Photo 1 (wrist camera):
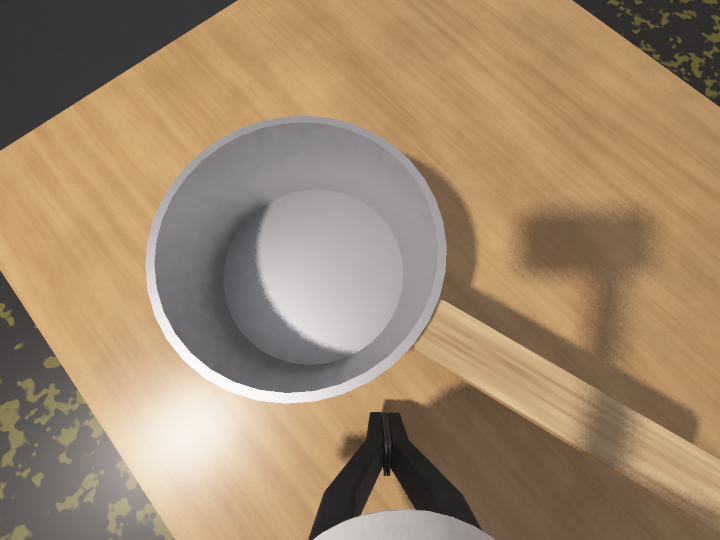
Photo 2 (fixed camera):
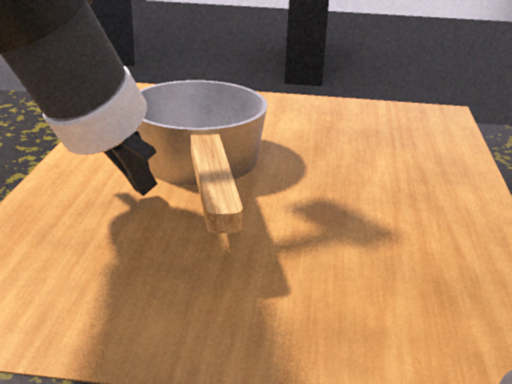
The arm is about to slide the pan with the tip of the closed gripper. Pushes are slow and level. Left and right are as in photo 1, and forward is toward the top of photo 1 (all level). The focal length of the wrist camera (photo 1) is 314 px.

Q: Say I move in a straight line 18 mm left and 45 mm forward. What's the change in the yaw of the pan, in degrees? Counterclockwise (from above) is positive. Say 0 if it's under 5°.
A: 0

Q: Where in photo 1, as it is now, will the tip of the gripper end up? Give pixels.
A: [347, 329]

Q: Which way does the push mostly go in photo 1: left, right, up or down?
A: up

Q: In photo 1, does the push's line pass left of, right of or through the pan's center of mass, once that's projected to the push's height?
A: Through it

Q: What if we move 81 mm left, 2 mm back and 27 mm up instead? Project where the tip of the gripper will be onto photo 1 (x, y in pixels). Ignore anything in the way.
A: [181, 448]

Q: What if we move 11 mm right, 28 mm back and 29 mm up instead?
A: [423, 530]

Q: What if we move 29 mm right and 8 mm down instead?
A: [442, 422]
